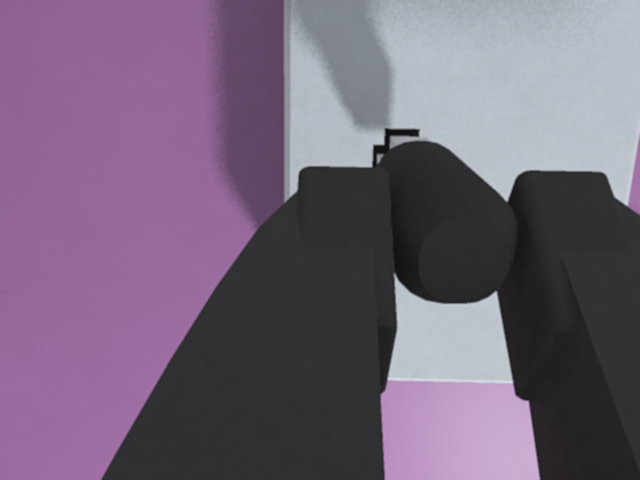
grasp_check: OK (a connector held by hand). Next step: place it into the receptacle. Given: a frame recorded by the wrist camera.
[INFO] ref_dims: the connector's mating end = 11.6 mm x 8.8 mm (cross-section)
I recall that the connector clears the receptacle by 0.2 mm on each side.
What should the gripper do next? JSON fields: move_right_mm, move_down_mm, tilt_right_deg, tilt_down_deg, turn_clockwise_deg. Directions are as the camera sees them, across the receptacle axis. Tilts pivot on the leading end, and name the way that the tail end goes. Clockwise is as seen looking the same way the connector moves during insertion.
{"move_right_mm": 0.0, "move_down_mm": 0.1, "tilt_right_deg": 0, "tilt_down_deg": 0, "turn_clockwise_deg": 0}
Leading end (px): x=406, y=168
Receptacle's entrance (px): x=400, y=158
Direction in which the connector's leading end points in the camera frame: [0.02, -0.30, 0.95]
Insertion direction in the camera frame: [0.02, -0.29, 0.96]
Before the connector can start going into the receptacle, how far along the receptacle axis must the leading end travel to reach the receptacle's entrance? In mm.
Unclear when looking along the axis: roughly 2 to 15 mm. A look from the side would settle it.
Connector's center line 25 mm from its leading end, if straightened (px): x=425, y=198
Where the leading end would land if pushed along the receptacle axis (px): x=400, y=158
